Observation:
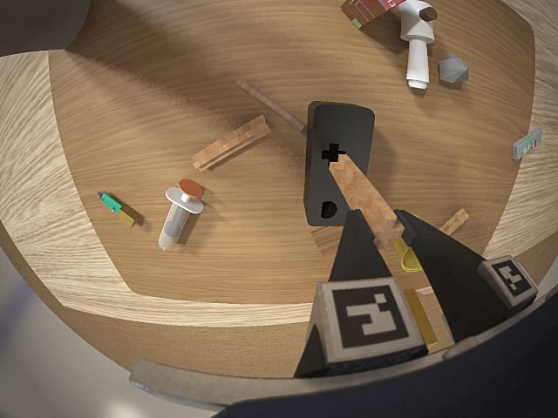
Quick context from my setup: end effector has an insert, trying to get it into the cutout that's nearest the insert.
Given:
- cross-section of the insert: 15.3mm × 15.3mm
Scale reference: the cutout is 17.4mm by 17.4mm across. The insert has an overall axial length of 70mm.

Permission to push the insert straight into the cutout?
Yes. It's lined up and straight, so slide it straight in.
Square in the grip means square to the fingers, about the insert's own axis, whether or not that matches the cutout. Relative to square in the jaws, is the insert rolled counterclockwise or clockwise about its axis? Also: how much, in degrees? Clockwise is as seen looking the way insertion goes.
0°
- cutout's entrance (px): (333, 155)
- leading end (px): (341, 165)
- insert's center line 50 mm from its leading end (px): (368, 206)
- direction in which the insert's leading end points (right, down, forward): [0.00, -0.52, 0.85]
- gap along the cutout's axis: 21 mm
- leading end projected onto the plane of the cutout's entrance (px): (333, 155)
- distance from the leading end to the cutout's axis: 0 mm
